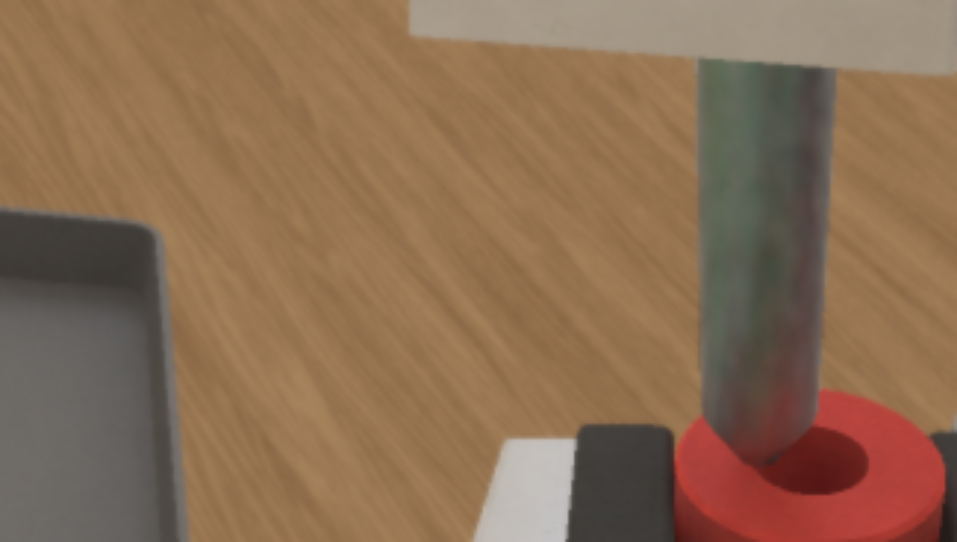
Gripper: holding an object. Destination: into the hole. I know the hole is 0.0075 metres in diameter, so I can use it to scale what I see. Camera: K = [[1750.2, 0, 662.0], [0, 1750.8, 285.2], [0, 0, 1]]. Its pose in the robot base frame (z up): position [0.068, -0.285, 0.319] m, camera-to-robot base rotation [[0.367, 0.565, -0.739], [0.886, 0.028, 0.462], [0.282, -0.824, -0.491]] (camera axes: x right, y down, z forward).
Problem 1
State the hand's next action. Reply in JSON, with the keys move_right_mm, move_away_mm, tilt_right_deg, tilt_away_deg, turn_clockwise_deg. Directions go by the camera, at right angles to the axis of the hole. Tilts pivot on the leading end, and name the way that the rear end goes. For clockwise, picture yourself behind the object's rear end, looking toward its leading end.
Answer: {"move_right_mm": 3.3, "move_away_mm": 0.0, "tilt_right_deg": 1, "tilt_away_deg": 14, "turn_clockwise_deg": 0}

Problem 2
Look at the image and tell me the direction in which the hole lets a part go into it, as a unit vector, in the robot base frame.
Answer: [0.10, 0.24, -0.97]

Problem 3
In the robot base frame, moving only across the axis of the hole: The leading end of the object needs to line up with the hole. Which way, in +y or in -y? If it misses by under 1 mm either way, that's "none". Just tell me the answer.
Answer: +y

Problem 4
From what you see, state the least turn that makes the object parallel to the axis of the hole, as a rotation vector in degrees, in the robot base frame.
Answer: [-8, -11, -4]

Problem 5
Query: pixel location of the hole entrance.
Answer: (810, 459)

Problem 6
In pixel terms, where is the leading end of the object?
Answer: (758, 448)

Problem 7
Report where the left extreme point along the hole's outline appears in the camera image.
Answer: (751, 454)

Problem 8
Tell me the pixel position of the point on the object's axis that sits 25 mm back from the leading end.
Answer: (764, 146)

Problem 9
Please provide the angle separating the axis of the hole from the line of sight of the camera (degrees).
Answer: 54°

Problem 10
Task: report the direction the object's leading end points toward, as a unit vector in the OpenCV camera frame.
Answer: [0.03, 0.71, 0.70]

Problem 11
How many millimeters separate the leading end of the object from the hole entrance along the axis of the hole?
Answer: 0.5 mm

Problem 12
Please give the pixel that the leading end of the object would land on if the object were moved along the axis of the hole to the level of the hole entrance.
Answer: (758, 455)

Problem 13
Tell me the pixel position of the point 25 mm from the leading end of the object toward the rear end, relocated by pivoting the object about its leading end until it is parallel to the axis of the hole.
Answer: (780, 87)

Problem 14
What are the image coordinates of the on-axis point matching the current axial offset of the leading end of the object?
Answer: (810, 452)
